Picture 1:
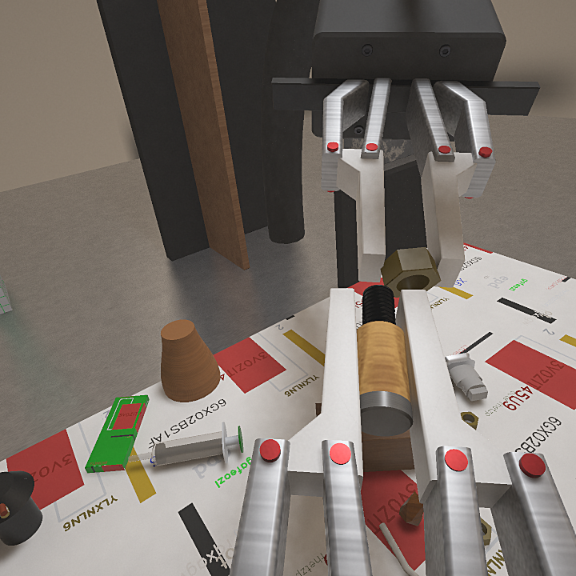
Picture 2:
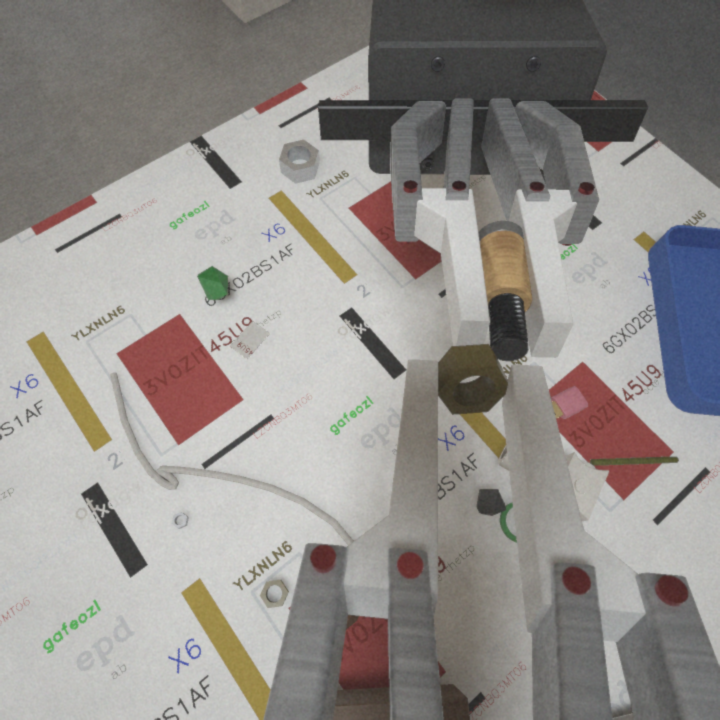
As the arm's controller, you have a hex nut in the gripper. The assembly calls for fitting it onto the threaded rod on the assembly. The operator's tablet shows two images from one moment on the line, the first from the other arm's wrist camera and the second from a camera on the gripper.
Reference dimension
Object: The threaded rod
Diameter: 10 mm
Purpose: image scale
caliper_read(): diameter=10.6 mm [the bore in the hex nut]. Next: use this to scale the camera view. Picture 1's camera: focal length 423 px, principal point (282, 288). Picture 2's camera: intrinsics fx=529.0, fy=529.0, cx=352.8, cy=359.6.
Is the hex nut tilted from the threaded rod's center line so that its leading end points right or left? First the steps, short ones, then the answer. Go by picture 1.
Leading end at (412, 284)
10 mm back along its center line: (405, 259)
If it were straight, that would be at (410, 263)
The difference has a component of 4.5 px left
At about 3.07 px/mm, that's 4.5 / 3.07 = 1.5 mm
Its back end leans asin(1.5 / 10) = 9° that way, so its leading end points right
=> right

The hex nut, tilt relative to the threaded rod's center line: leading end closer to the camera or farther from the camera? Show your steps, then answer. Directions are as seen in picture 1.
Leading end at (412, 284)
10 mm back along its center line: (405, 259)
If it were straight, that would be at (410, 263)
The difference has a component of 5.0 px closer to the camera
At about 2.18 px/mm, that's 5.0 / 2.18 = 2.3 mm
Its back end leans asin(2.3 / 10) = 13° that way, so its leading end points farther from the camera
=> farther
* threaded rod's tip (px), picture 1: (377, 294)
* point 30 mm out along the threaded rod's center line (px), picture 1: (376, 235)
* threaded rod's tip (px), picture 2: (509, 351)
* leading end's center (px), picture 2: (466, 367)
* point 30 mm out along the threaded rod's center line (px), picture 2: (518, 455)
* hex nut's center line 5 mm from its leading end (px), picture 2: (470, 381)
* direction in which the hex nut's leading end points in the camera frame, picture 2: [-0.08, -0.67, 0.74]
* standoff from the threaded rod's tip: 6.1 mm
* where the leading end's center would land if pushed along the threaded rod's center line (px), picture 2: (465, 349)
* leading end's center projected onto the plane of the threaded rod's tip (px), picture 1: (414, 297)
